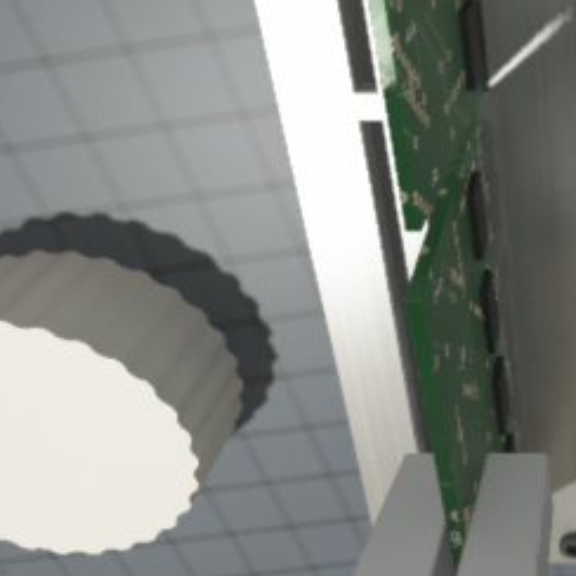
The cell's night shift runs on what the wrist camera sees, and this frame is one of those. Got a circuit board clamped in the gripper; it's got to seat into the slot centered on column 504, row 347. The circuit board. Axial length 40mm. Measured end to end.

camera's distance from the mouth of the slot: 14.1 cm

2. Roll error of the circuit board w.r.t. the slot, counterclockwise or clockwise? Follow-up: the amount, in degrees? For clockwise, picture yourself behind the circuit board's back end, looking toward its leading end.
counterclockwise, 1°
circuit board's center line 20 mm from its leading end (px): (484, 436)
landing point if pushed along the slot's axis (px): (502, 332)
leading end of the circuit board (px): (501, 338)

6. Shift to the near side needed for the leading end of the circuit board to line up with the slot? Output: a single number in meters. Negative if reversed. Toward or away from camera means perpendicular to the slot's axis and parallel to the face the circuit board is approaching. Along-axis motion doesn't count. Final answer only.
-0.003

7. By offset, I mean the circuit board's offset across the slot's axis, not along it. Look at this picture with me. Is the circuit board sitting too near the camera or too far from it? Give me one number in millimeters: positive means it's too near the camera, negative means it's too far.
+3 mm
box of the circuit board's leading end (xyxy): [466, 120, 527, 505]
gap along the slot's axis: 0.001 m

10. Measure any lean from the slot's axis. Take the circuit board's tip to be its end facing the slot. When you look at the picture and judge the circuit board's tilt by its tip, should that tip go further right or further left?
The tip should go further right.
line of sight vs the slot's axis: 40°
